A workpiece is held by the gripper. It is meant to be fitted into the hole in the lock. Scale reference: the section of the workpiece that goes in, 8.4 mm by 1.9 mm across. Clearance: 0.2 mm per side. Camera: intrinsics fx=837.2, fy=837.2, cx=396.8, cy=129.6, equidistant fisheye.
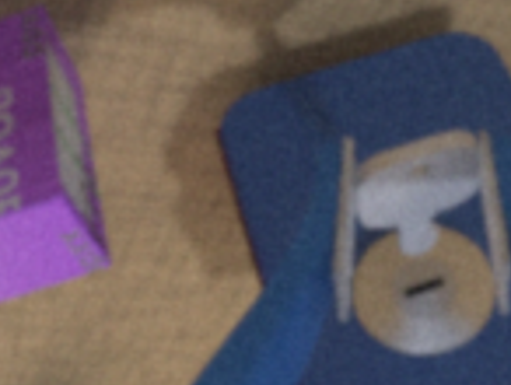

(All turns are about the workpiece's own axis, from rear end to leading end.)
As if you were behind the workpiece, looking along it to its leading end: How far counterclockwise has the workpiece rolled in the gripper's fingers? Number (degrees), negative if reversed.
16.9

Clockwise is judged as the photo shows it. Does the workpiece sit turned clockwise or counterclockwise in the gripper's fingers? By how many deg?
Counterclockwise, 16.9°
